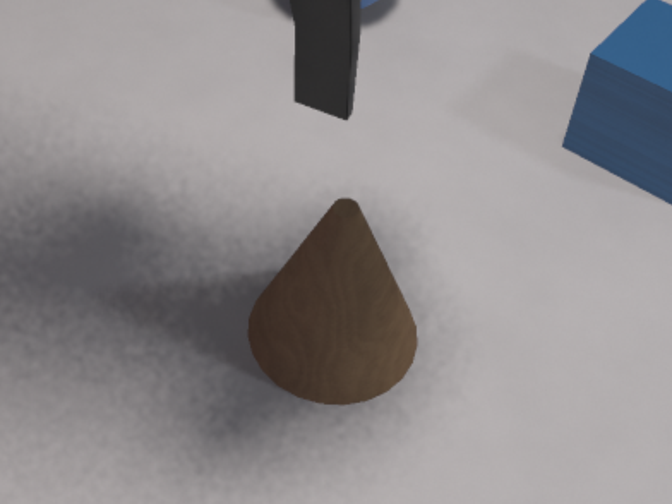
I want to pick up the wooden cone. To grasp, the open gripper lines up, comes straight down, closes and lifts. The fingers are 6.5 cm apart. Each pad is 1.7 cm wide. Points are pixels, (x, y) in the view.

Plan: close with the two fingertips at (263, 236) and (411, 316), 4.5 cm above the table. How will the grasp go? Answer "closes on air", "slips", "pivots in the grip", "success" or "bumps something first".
success
